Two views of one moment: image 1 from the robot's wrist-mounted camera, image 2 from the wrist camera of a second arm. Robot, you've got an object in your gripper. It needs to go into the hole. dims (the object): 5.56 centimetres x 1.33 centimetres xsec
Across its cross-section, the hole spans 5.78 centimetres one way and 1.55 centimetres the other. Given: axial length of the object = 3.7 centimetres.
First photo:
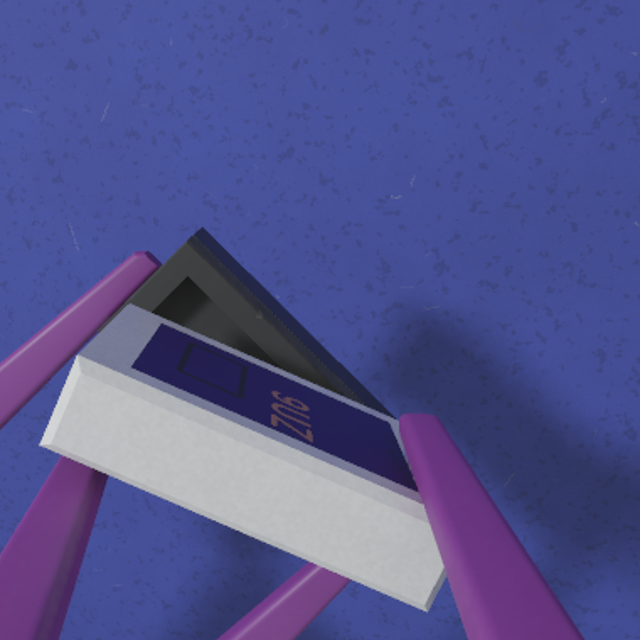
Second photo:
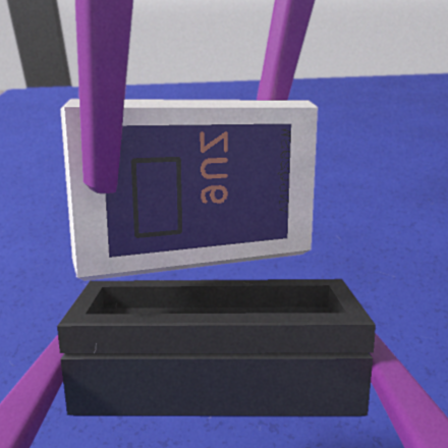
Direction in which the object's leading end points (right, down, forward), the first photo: [0.03, -0.13, 0.99]
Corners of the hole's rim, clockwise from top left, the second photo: (102, 286), (329, 285), (346, 312), (85, 314)
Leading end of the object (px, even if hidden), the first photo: (260, 398)

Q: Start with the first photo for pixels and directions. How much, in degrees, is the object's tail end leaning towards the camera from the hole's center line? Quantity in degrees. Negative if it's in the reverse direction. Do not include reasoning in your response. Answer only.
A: +1
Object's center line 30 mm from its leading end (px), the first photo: (256, 468)

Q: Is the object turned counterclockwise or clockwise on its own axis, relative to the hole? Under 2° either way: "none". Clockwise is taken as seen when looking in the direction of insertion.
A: Counterclockwise

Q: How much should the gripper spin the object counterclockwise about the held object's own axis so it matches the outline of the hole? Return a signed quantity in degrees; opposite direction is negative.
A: -21

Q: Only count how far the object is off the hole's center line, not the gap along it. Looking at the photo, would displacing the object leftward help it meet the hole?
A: No

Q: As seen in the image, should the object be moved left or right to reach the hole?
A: Right
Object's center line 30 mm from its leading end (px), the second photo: (193, 132)
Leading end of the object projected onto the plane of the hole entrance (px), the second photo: (196, 293)

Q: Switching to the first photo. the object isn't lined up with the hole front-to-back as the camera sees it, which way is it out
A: forward, toward the camera
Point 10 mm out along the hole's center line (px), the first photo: (265, 430)
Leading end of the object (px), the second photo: (195, 260)

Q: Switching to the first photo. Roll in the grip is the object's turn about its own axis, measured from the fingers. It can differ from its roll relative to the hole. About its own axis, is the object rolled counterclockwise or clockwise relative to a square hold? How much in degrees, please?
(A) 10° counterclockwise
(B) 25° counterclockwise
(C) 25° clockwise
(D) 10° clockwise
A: C
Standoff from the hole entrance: 9 mm
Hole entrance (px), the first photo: (267, 410)
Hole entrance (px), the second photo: (214, 298)
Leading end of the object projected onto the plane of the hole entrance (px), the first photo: (262, 382)

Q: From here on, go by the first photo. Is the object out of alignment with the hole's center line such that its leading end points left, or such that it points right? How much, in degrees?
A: Left, 2°

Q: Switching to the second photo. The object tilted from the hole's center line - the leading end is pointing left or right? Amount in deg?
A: Left, 1°

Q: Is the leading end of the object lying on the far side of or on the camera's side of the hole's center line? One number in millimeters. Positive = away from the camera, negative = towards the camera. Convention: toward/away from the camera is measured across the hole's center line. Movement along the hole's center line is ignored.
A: +3
